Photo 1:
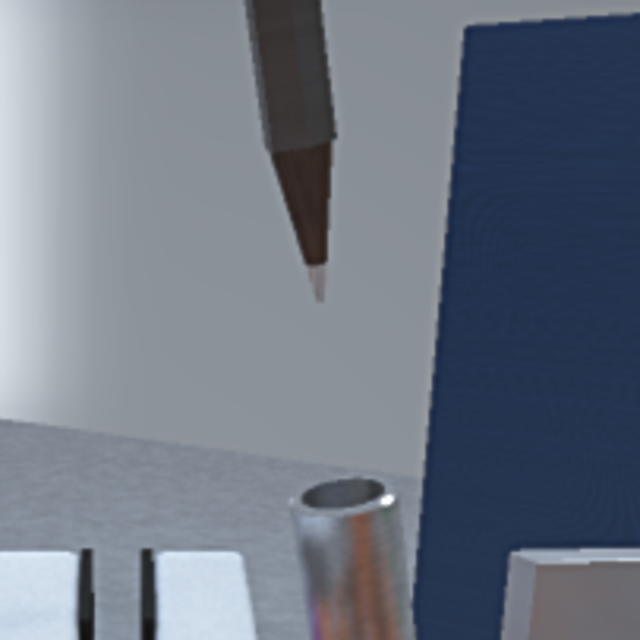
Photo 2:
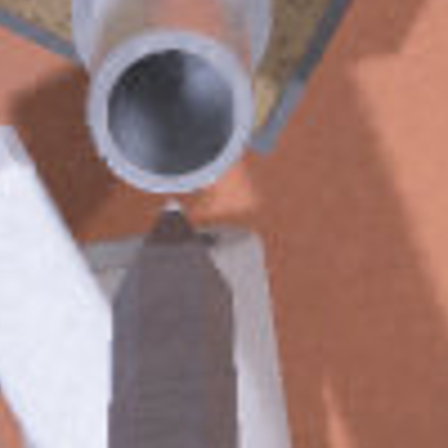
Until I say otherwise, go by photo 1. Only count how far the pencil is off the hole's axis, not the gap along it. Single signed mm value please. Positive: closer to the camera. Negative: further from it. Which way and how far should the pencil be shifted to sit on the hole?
0.8
